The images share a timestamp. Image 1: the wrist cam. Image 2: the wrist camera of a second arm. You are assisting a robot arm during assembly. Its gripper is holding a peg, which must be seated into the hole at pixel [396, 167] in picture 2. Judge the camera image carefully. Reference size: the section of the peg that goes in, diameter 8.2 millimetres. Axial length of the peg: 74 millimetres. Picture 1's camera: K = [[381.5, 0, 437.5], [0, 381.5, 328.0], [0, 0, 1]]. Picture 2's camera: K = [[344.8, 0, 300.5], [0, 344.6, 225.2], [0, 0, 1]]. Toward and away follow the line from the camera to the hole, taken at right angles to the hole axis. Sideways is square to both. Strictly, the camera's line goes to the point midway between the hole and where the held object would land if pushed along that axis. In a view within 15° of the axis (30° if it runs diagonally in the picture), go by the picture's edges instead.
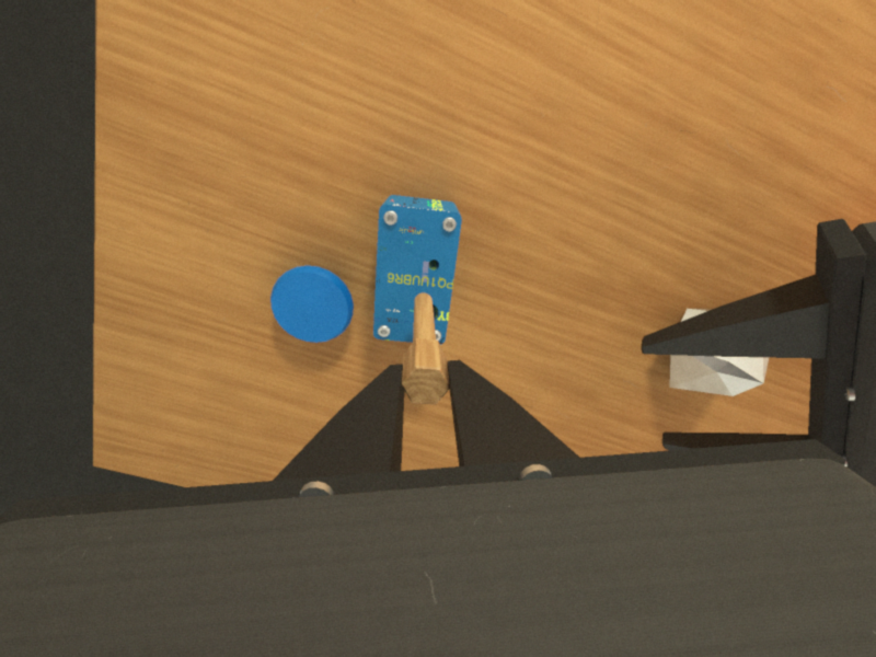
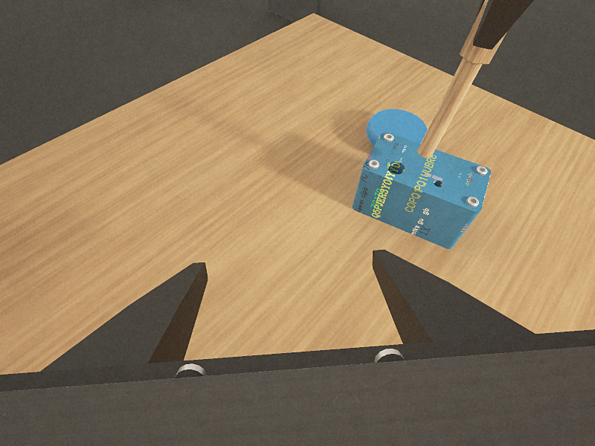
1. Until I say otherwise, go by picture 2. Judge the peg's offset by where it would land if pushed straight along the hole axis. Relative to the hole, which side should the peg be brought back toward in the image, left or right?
Left
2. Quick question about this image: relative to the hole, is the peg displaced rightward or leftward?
It's displaced rightward.
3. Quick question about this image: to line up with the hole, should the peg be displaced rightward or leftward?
It should be displaced leftward.
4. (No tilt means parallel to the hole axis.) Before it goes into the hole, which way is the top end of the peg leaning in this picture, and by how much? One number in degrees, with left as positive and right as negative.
-2.6°
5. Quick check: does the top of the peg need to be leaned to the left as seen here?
Yes.
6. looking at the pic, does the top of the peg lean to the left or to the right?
right
